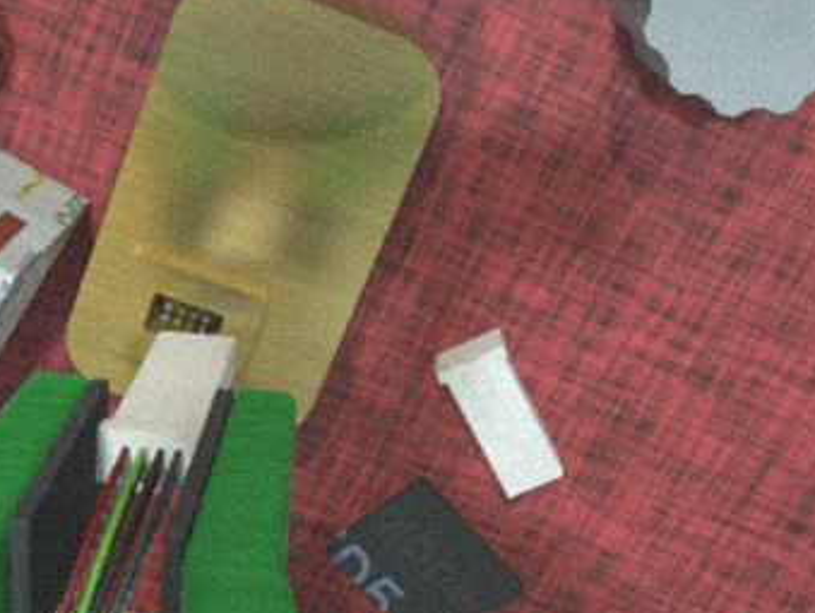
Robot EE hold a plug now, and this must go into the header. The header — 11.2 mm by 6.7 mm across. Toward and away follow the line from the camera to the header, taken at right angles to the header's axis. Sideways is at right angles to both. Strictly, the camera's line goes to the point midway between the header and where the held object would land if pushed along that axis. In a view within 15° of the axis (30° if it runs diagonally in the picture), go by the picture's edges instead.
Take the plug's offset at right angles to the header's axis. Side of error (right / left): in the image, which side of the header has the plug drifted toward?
Right
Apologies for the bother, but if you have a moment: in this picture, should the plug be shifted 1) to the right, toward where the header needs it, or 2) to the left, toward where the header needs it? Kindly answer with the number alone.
2
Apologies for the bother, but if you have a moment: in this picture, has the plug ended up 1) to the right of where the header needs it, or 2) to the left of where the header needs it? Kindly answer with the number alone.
1
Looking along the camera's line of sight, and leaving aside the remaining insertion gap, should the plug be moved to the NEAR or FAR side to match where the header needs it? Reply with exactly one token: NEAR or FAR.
FAR
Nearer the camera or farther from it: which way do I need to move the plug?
Farther from it.
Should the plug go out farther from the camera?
Yes
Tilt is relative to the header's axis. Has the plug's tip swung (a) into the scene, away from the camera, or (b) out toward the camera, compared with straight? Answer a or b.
a
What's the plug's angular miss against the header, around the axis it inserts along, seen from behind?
16 degrees counterclockwise
